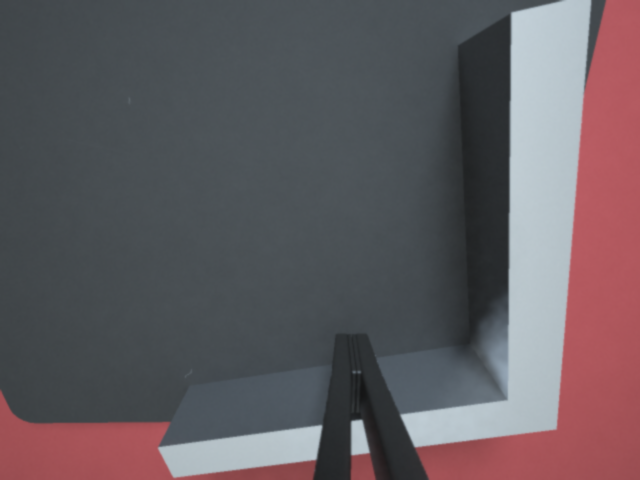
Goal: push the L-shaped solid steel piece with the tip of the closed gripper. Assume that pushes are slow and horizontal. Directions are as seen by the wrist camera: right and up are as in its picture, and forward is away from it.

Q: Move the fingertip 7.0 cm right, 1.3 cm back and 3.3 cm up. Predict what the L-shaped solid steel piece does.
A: It slides along with almost no turn.

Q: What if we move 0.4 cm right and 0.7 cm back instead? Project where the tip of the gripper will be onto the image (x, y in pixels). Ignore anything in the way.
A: (365, 359)

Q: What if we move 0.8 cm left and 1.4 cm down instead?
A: (330, 388)

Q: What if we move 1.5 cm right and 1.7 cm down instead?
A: (390, 394)

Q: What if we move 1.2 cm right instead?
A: (381, 352)
